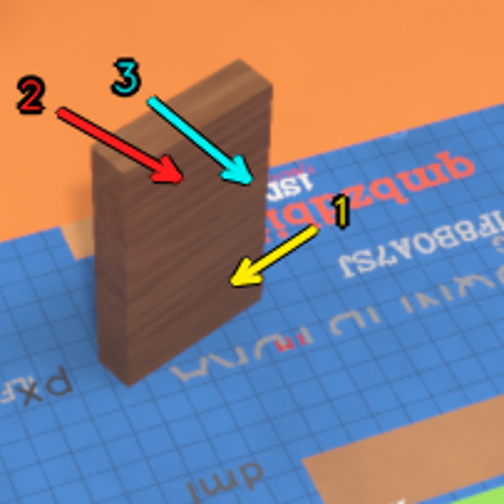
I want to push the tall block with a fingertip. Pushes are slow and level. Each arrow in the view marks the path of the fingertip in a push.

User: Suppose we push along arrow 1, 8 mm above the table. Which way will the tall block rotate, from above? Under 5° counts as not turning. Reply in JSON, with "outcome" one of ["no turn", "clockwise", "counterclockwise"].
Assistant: {"outcome": "no turn"}
